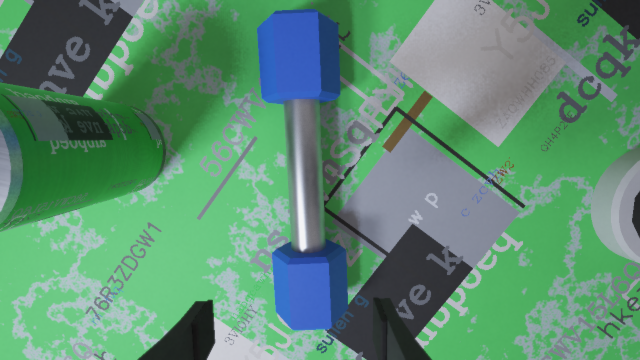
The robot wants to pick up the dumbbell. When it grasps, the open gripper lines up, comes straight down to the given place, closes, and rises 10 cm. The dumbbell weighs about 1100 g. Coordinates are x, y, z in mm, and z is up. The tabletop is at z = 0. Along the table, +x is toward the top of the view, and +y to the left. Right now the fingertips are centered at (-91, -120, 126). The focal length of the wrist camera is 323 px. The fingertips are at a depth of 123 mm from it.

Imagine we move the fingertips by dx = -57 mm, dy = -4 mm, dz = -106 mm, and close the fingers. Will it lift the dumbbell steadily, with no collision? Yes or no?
No

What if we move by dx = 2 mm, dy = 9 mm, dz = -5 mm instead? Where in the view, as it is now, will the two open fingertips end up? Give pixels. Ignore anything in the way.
(194, 308) and (346, 306)

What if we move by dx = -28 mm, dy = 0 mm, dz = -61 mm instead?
(249, 307) and (353, 306)

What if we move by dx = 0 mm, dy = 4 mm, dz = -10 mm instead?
(212, 307) and (358, 304)

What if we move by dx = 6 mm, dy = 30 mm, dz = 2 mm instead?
(130, 309) and (293, 307)
